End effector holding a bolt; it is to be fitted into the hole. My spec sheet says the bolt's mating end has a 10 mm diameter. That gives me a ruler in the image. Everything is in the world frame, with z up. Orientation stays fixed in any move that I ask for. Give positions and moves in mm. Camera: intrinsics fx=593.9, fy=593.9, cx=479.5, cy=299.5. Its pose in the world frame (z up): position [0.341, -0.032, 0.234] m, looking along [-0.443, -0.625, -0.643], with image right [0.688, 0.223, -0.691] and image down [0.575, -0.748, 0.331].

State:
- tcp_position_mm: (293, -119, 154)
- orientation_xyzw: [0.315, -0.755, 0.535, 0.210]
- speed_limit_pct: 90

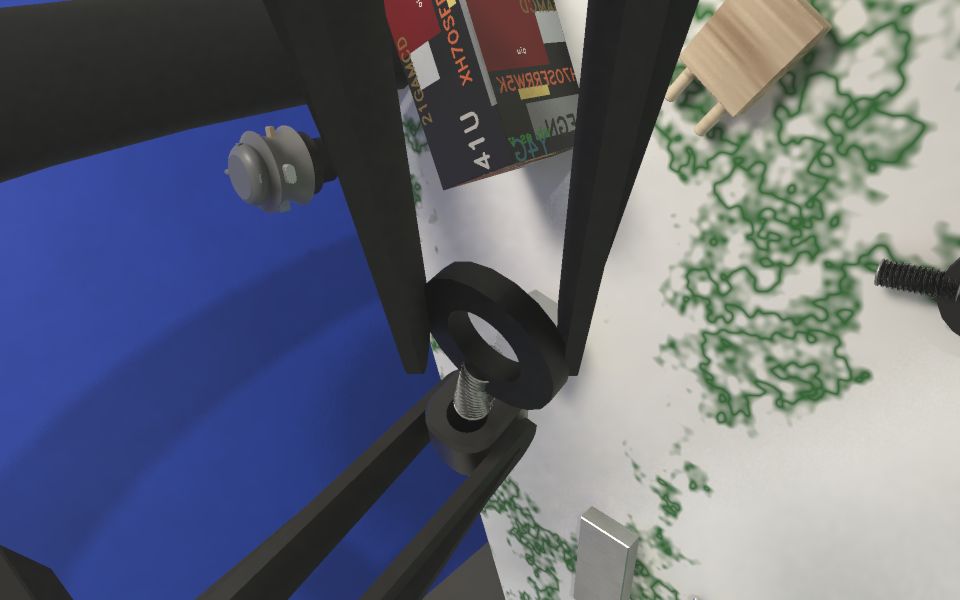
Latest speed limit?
90%

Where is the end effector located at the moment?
(293, -119, 154)
